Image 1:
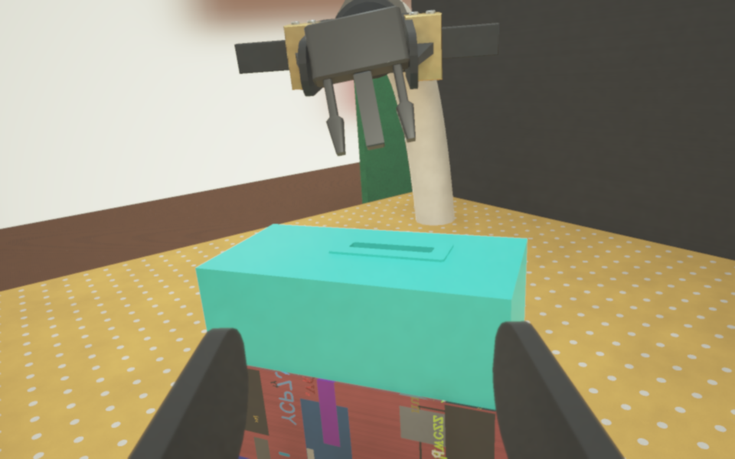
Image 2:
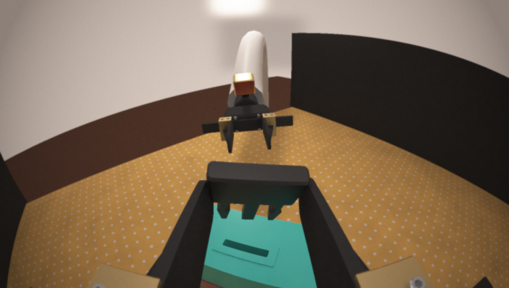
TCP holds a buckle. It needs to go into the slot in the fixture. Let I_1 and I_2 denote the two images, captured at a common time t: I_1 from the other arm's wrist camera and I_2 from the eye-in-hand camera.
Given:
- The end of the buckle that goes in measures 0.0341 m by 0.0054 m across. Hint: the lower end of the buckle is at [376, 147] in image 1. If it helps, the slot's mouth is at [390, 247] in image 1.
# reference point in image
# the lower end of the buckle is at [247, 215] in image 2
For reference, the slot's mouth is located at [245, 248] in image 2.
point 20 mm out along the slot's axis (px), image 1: [388, 198]
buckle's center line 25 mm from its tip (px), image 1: [364, 84]
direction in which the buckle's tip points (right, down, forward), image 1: [0.18, 0.98, -0.10]
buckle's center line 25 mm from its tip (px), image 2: [252, 200]
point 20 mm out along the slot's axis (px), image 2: [243, 233]
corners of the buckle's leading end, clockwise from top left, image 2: [221, 209], [273, 211], [273, 220], [220, 218]
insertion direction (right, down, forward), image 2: [0.03, 0.88, 0.48]
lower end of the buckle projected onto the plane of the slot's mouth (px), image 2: [250, 249]
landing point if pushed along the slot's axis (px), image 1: [381, 246]

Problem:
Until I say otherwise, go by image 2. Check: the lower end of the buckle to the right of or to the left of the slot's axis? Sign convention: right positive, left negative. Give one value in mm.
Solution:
+3.5

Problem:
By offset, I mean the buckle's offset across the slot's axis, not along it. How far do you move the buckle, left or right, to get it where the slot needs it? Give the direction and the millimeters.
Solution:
3.5 mm left

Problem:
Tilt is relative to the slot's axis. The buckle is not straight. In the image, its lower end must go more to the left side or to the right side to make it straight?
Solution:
right

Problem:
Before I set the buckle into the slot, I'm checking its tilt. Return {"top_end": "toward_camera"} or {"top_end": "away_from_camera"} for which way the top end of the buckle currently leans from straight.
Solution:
{"top_end": "toward_camera"}

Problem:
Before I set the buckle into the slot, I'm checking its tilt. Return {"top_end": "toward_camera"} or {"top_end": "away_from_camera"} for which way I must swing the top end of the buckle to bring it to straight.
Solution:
{"top_end": "away_from_camera"}

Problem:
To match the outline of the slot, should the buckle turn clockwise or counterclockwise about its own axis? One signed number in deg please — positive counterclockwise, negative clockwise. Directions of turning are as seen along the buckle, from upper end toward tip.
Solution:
-20

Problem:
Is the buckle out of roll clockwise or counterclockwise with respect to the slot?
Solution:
counterclockwise
